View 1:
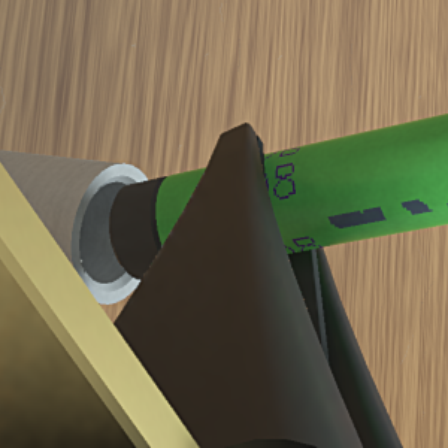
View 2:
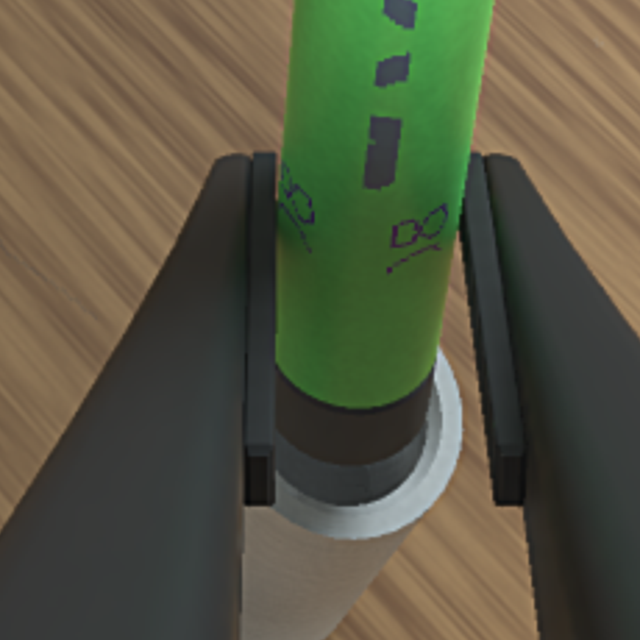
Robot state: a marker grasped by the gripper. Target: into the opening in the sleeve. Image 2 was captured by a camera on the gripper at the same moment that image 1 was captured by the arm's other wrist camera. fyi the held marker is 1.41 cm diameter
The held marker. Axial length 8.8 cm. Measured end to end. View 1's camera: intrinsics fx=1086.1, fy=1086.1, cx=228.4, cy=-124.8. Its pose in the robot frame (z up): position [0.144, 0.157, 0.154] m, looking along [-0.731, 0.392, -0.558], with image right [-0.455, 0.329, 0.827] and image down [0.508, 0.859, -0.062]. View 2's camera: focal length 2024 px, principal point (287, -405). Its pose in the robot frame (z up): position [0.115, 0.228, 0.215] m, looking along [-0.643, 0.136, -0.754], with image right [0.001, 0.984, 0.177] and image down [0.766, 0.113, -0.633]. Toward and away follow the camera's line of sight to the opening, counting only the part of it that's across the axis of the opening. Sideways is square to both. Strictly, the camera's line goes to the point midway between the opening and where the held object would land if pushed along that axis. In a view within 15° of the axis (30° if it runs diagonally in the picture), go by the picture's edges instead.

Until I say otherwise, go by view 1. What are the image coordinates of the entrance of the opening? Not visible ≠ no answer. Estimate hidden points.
(116, 232)
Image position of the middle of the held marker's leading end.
(131, 232)
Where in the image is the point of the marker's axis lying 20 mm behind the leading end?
(246, 209)
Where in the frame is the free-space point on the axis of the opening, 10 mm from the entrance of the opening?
(168, 241)
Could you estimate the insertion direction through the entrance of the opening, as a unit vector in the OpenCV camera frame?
[-0.83, 0.06, 0.56]
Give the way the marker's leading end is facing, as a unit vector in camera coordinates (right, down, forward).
[-0.88, 0.30, 0.38]
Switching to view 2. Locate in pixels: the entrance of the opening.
(344, 409)
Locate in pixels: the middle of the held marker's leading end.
(345, 396)
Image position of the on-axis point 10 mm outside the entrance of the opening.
(368, 368)
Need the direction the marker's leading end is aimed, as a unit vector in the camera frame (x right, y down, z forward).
[-0.06, 0.83, 0.56]
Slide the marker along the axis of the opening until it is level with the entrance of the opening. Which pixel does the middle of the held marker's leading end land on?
(338, 408)
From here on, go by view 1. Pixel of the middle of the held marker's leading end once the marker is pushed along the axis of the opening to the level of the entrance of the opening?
(115, 230)
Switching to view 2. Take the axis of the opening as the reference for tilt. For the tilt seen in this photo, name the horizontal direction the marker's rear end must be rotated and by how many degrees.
Right, 13.9°
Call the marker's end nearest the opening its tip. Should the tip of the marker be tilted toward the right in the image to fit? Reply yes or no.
no
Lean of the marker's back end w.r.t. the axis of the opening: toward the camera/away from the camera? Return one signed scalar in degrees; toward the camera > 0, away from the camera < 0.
-10.2
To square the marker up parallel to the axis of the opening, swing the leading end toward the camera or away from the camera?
Away
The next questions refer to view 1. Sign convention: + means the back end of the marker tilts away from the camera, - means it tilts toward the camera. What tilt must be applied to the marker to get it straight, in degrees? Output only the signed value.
-5.0
